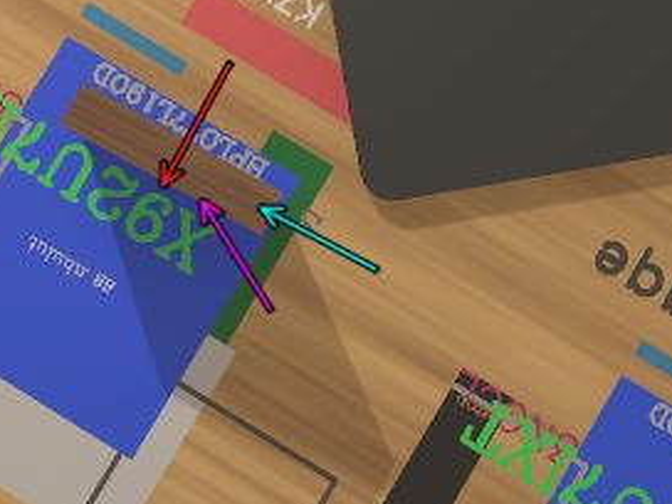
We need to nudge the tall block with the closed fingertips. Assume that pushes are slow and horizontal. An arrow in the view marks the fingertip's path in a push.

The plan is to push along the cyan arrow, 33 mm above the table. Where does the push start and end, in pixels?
From [375, 269] to [261, 208]

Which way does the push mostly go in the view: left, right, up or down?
left

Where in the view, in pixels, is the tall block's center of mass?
[176, 162]

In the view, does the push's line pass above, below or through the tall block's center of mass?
Through it

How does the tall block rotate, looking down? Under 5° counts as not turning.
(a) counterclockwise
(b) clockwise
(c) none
c
